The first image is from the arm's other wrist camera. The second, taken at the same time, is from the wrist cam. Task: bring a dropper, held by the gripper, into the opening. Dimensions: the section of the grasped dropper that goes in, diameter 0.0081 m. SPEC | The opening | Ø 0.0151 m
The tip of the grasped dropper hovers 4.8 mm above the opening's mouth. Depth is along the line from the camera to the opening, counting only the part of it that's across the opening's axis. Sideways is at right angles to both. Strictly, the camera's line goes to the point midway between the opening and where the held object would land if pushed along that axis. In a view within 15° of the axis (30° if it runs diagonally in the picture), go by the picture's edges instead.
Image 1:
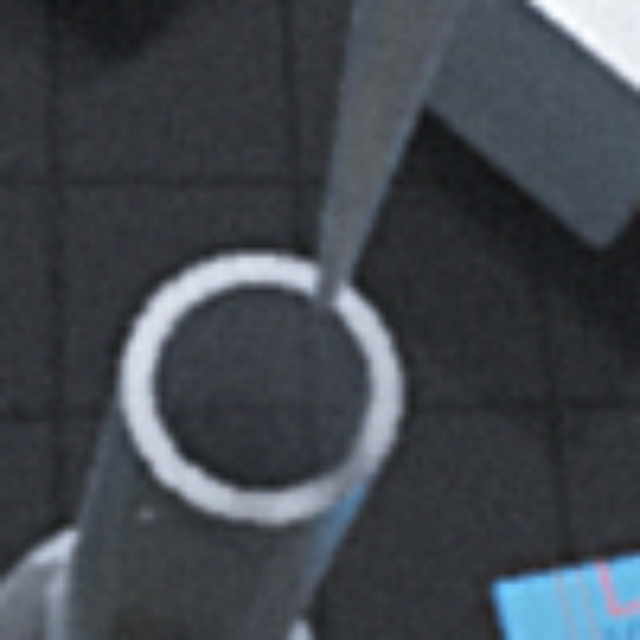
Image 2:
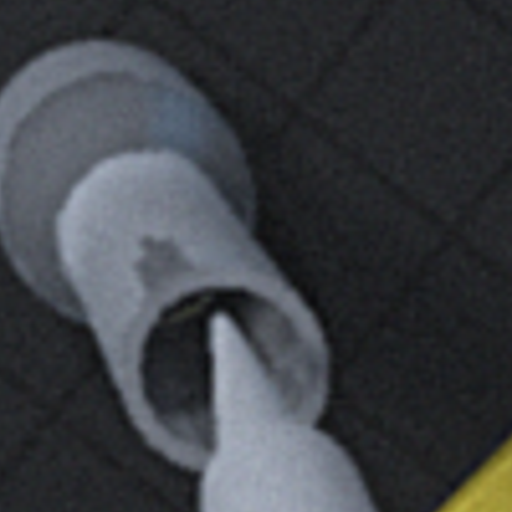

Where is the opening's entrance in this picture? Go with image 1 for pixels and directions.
(263, 385)
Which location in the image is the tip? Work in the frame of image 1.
(324, 300)
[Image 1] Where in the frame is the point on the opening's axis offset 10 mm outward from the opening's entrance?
(286, 328)
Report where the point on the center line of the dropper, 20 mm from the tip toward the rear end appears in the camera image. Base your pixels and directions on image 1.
(367, 146)
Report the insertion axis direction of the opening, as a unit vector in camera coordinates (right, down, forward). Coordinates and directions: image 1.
[-0.23, 0.54, 0.81]
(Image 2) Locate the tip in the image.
(221, 324)
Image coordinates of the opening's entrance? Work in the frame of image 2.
(223, 369)
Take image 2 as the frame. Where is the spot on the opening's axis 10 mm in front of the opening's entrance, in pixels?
(242, 402)
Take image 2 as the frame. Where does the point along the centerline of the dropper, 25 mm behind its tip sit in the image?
(245, 394)
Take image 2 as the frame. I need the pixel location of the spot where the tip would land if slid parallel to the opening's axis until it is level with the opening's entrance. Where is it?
(213, 310)
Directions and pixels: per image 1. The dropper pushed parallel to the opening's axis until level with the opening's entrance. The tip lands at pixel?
(312, 328)
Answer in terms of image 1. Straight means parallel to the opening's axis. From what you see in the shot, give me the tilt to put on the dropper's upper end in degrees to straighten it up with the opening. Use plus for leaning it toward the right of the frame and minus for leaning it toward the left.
3.4°
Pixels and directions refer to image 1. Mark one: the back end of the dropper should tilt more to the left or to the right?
right
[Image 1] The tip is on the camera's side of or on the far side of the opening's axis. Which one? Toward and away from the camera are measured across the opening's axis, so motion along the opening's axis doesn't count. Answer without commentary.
far side
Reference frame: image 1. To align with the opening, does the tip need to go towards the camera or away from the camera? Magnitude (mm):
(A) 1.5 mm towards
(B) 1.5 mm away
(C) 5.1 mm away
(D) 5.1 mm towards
D
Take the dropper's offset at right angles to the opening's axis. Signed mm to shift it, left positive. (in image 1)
1.7 mm
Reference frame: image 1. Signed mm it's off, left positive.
-1.7 mm
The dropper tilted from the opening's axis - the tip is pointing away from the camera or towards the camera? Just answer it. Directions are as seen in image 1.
towards
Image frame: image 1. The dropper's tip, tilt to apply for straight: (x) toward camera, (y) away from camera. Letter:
y
